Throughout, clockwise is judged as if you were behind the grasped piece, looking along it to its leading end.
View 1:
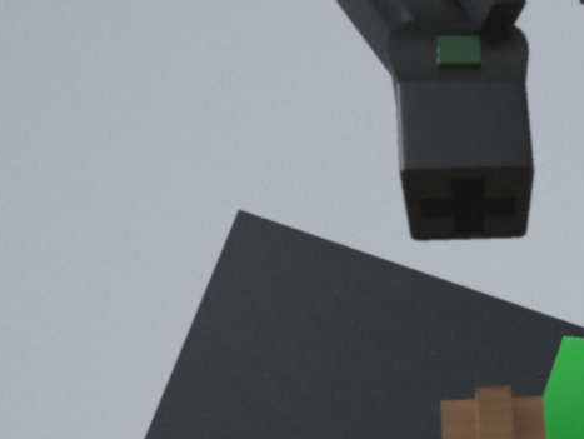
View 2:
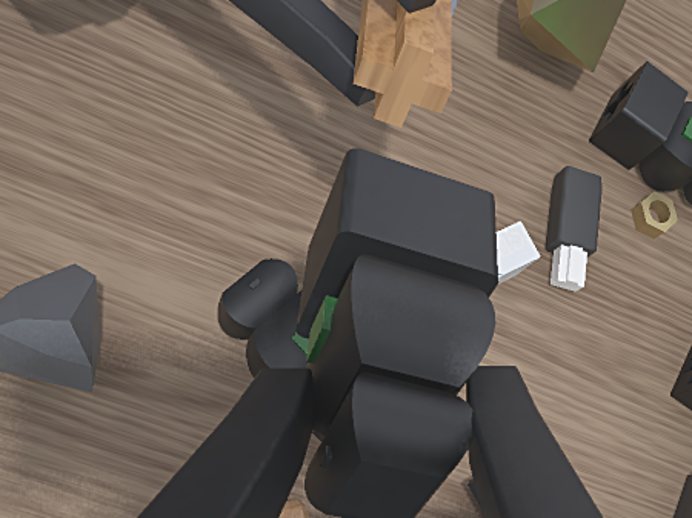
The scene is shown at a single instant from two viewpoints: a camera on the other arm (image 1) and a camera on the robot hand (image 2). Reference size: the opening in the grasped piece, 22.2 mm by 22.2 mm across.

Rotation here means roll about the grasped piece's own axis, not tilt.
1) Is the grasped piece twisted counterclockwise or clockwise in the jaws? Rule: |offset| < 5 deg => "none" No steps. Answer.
Clockwise
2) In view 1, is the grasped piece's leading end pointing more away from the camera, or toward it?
Toward
